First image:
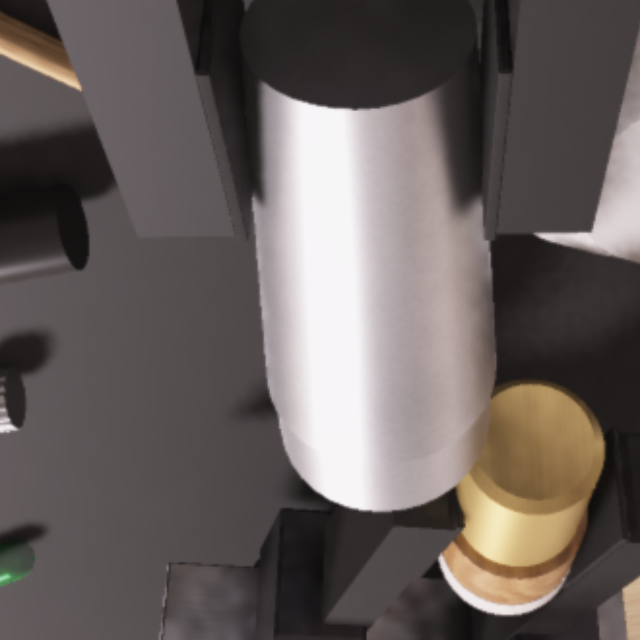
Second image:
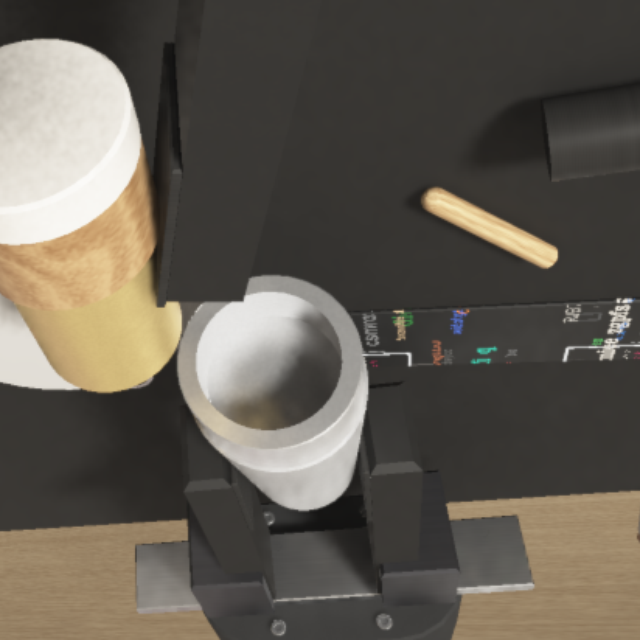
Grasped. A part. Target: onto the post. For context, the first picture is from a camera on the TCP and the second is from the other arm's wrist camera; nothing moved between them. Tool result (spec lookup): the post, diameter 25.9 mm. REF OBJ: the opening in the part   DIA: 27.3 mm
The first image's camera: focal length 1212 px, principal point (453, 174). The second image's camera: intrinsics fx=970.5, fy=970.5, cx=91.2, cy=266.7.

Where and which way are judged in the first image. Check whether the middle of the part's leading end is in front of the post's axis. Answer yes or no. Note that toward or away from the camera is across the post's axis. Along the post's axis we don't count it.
yes
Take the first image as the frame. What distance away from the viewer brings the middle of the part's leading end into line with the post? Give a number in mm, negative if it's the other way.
6.0
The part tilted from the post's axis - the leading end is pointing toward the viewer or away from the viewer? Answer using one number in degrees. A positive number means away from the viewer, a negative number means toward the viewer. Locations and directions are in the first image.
-8
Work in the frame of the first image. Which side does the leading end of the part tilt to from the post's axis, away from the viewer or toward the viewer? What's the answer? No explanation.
toward
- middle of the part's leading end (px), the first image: (385, 416)
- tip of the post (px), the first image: (534, 440)
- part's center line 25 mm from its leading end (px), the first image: (379, 328)
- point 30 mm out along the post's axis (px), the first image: (554, 367)
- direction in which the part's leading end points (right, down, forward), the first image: [0.00, 0.68, 0.73]
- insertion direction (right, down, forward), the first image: [-0.05, 0.57, 0.82]
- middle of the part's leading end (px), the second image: (267, 359)
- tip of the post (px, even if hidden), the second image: (113, 331)
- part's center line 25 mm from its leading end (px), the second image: (280, 395)
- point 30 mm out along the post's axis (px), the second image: (143, 399)
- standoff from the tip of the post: 14.4 mm
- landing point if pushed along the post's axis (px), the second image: (261, 322)
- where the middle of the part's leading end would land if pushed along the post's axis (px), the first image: (385, 448)
